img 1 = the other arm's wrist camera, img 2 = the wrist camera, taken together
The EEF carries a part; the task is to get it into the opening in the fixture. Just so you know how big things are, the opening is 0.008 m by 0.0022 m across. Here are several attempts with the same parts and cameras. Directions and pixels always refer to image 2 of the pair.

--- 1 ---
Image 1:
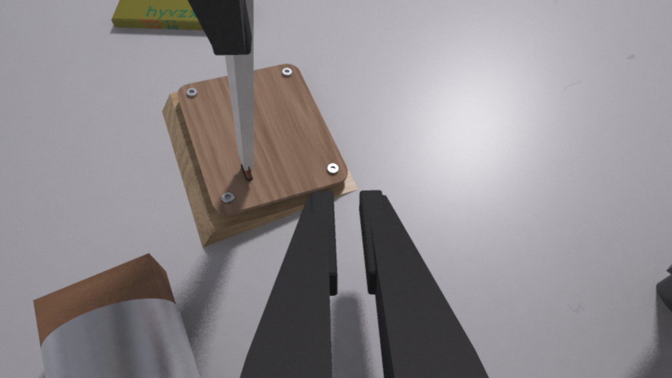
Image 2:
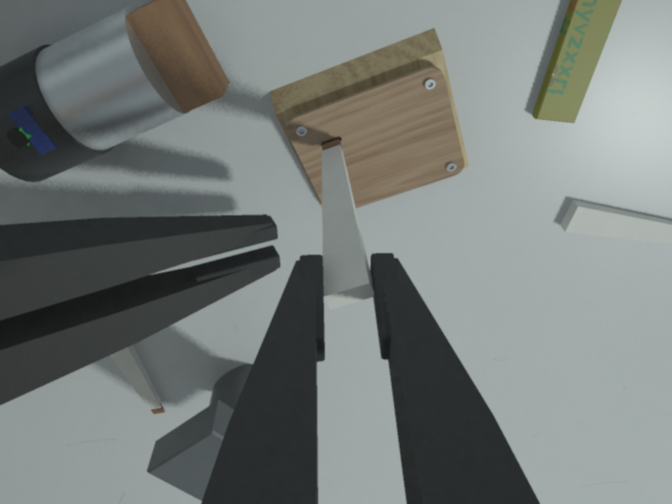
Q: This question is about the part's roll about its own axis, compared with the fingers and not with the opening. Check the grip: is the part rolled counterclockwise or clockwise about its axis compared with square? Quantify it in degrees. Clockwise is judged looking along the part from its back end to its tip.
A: Counterclockwise, 19.9 degrees
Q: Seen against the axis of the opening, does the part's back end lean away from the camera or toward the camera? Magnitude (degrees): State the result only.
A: 0.0 degrees
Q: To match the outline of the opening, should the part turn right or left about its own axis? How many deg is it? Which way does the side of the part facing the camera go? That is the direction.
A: 0.0 degrees
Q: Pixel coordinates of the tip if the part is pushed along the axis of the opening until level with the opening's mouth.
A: [331, 142]

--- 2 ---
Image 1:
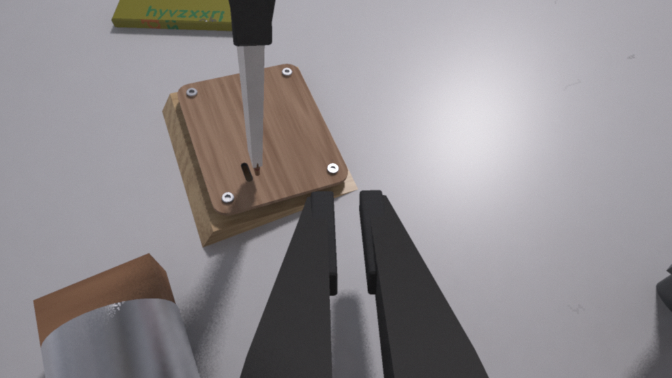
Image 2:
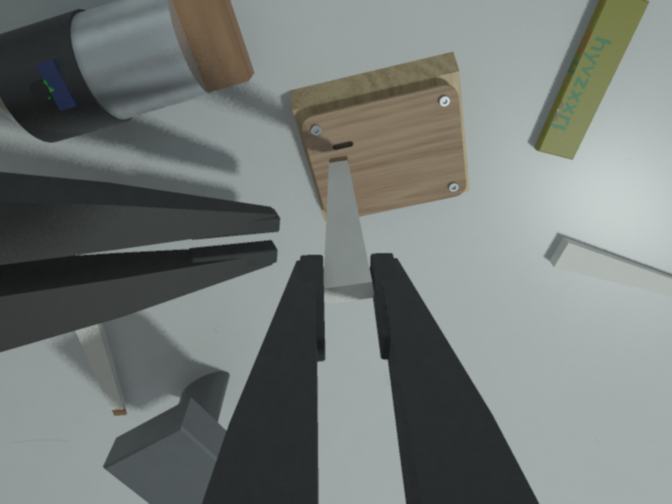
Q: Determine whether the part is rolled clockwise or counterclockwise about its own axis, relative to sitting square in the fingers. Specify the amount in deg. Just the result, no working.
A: Counterclockwise, 8.5 degrees
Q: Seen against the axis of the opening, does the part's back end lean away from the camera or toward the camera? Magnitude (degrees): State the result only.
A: 0.0 degrees
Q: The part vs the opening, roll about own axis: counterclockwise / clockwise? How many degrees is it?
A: Clockwise, 4.0 degrees
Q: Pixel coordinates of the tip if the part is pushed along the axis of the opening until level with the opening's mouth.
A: [337, 152]
